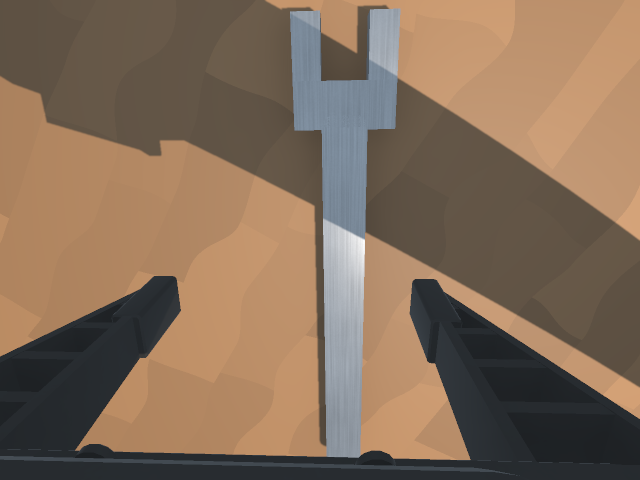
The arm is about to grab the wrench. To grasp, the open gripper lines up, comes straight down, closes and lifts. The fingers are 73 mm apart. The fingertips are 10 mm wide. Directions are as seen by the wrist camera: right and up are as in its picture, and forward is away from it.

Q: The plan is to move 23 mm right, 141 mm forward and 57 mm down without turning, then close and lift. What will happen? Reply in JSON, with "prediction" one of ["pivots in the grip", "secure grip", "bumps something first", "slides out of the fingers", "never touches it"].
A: {"prediction": "pivots in the grip"}

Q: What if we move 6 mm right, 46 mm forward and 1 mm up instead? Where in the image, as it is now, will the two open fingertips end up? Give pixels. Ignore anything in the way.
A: [231, 277] and [398, 279]
